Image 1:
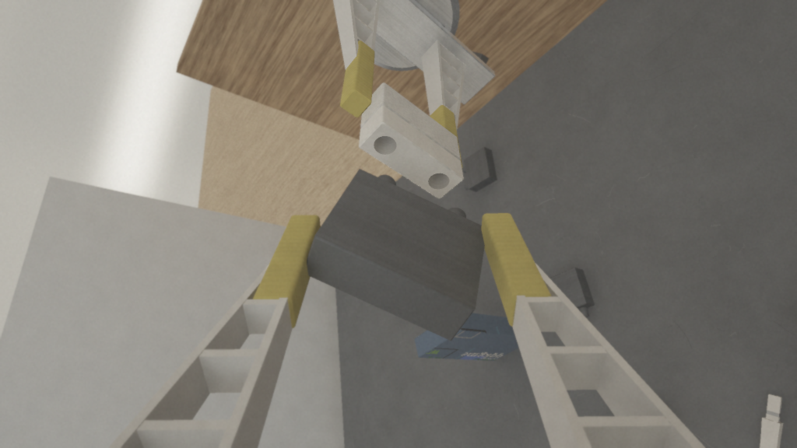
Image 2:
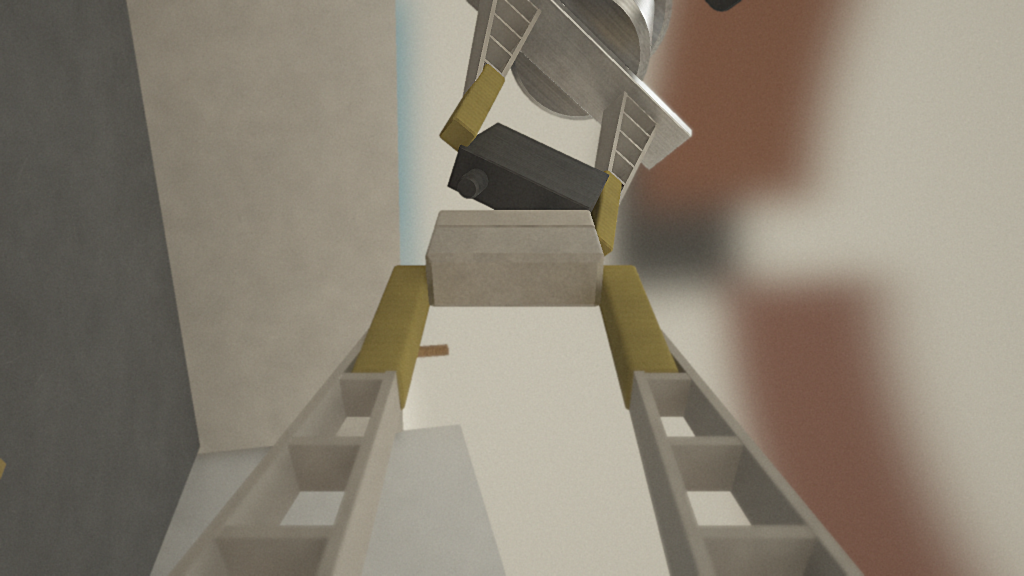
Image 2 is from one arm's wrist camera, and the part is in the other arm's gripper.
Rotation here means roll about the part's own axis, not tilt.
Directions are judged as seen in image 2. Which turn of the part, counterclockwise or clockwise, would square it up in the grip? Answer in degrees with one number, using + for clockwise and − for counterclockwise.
21.4

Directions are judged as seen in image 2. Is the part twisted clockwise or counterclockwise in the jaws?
Counterclockwise

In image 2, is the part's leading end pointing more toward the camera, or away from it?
Toward

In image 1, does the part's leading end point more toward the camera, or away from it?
Away
